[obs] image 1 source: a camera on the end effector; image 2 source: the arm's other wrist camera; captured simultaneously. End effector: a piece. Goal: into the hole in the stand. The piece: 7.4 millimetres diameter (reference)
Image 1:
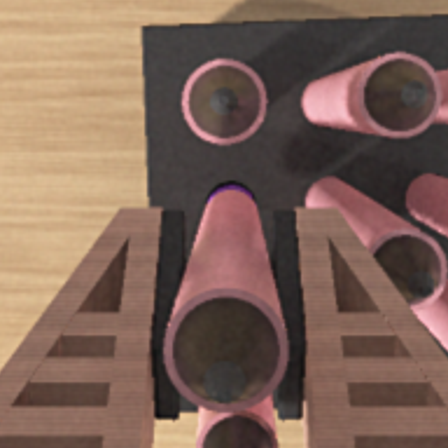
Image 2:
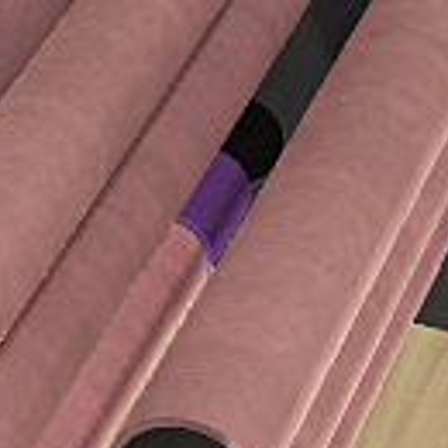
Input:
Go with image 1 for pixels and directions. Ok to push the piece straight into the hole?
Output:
Yes. It's lined up and straight, so push it straight in.
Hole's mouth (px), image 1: (230, 206)
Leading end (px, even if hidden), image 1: (231, 210)
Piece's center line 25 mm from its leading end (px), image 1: (230, 227)
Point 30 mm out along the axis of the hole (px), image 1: (230, 227)
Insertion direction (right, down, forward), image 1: [0.00, -0.03, 1.00]
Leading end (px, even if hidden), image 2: (208, 183)
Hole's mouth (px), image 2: (235, 140)
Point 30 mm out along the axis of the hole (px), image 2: (100, 359)
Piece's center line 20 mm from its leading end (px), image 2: (117, 331)
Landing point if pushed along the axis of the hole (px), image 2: (235, 139)
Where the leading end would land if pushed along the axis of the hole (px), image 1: (231, 206)
